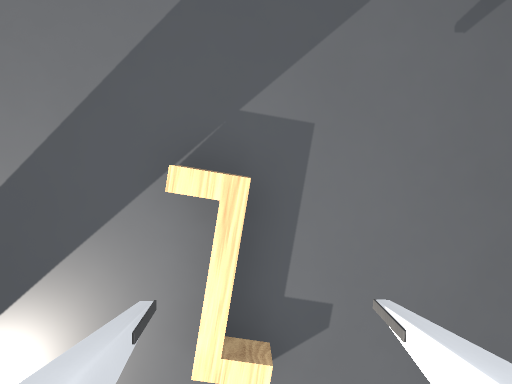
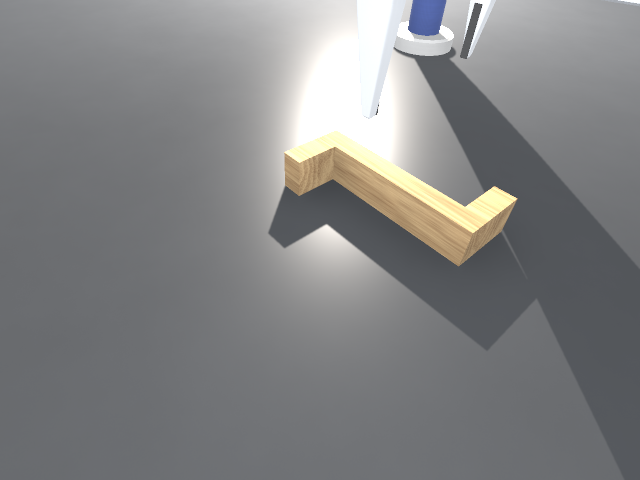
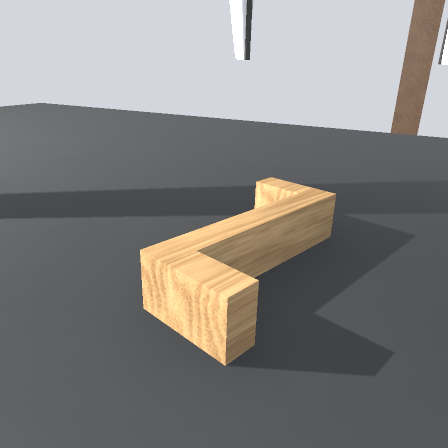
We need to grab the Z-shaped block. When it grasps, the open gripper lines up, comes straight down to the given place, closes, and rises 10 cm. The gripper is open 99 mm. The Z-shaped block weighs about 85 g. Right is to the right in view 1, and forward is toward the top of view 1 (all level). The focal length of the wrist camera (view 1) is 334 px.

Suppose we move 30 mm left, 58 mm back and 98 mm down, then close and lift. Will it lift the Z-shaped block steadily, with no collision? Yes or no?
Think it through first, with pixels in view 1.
Open fingertips: (152, 326) and (283, 325)
Their height above the table: 20 mm
Way in: clear.
The fingers overlap it by 13 mm from their tips.
Width at the pads: 19 mm
Once gripped, the pads press on it about 5° from head-on.
Weight: about 85 g
Center of mass: (221, 273), 40 mm horizontally from the middle of where it's gripped
The pads can hold that.
Answer: Yes
